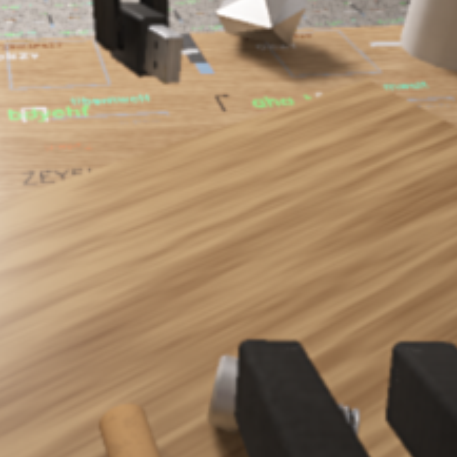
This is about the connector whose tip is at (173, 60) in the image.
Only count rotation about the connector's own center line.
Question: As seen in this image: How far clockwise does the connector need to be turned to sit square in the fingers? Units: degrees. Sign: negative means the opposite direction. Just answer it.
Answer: -8
